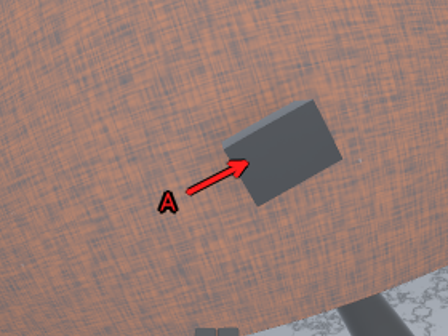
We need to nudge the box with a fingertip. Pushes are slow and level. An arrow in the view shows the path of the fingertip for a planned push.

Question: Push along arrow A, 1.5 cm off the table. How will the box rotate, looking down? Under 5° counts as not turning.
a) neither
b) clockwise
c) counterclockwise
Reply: a
